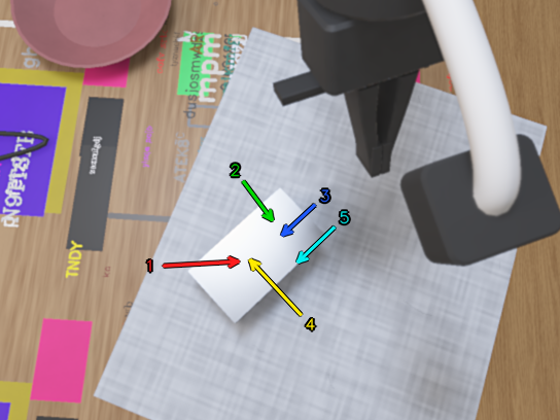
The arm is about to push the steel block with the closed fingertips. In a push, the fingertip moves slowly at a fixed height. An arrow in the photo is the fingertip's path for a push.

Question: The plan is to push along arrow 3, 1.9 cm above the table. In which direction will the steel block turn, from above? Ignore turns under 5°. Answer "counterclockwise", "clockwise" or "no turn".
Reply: no turn
